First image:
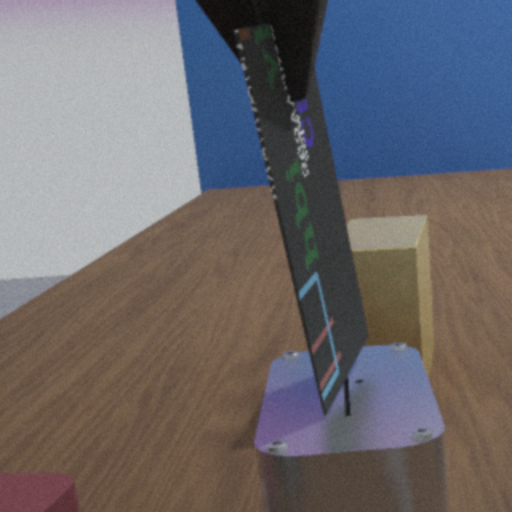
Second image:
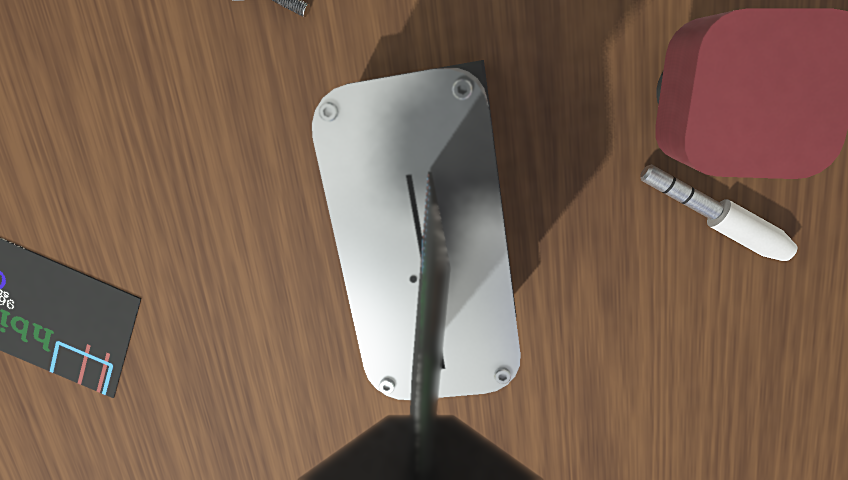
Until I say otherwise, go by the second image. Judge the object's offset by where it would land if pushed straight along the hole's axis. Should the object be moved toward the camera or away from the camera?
away from the camera
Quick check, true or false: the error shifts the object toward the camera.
True
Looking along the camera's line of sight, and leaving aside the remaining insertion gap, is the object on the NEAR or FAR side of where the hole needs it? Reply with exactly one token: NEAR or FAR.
NEAR
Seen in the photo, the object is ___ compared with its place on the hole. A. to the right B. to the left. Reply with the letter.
B
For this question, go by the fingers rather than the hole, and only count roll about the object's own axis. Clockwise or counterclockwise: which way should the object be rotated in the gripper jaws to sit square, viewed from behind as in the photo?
Counterclockwise
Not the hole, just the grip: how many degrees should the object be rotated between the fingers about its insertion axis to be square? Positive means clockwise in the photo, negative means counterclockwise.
-4°
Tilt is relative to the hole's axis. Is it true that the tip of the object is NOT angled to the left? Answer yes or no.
no
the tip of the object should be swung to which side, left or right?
right
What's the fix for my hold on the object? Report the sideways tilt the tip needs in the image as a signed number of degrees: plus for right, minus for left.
5°
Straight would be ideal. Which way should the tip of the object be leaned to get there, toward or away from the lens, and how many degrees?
Toward the lens, 6°
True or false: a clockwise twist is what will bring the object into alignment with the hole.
False
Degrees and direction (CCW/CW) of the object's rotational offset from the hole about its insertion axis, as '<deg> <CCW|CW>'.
14 CW
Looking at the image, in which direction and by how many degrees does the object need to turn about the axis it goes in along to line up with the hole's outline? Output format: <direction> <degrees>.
counterclockwise 14
